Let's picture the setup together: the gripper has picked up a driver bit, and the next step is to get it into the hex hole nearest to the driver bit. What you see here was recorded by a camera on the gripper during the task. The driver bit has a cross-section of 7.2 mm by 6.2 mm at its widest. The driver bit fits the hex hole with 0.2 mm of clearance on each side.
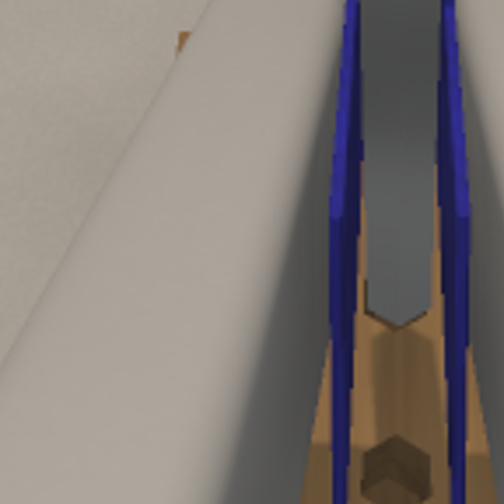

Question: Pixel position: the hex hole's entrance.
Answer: [394, 297]

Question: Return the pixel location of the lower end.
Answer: [399, 293]

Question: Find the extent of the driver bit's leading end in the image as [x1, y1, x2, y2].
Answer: [371, 265, 426, 321]

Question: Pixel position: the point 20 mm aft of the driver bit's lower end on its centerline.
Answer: [399, 176]

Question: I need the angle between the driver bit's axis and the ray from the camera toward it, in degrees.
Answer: 29

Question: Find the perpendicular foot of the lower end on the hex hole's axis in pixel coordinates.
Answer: [402, 257]

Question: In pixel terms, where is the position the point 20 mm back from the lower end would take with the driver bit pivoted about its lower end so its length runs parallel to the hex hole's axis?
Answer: [422, 169]

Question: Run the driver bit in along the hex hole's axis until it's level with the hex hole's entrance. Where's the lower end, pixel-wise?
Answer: [392, 332]

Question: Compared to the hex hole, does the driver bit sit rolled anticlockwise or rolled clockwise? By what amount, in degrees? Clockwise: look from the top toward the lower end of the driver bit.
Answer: 1° clockwise

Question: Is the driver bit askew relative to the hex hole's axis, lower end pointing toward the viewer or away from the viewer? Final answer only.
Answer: away

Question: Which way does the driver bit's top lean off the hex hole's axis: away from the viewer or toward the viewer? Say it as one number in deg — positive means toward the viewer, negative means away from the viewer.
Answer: 3

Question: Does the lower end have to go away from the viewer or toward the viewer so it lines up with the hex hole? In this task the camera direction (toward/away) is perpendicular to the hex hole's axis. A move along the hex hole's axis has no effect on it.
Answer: away

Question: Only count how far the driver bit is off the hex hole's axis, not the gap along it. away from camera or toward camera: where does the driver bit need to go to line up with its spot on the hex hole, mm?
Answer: away from camera, 3.8 mm

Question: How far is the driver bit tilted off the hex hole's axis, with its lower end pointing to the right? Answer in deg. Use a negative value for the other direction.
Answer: 5

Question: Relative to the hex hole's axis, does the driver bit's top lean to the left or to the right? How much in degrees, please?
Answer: 5° left
